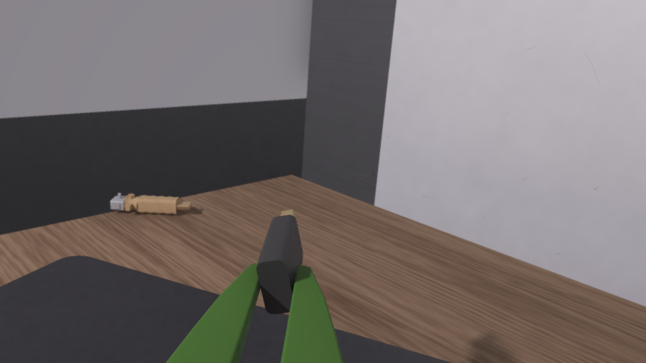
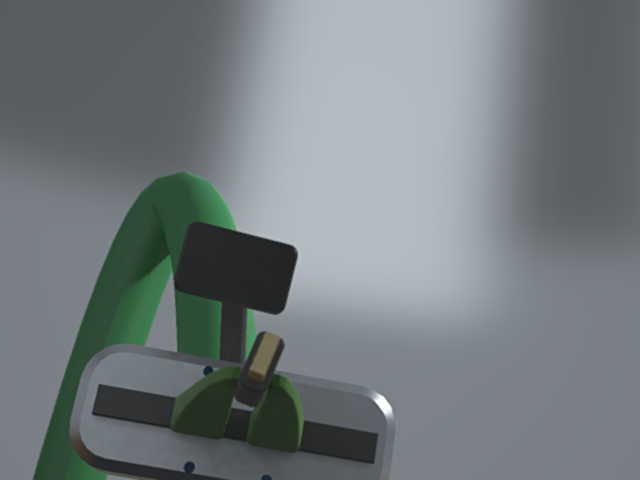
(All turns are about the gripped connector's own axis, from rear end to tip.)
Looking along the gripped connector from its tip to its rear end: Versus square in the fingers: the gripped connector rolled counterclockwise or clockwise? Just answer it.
Clockwise

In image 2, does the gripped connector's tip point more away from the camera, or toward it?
Toward

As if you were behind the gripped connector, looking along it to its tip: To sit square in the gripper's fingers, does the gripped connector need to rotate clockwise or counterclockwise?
Clockwise

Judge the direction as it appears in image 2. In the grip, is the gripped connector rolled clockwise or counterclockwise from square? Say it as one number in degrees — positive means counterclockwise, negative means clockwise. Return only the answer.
-12

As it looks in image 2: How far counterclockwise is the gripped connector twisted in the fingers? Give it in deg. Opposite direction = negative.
-12
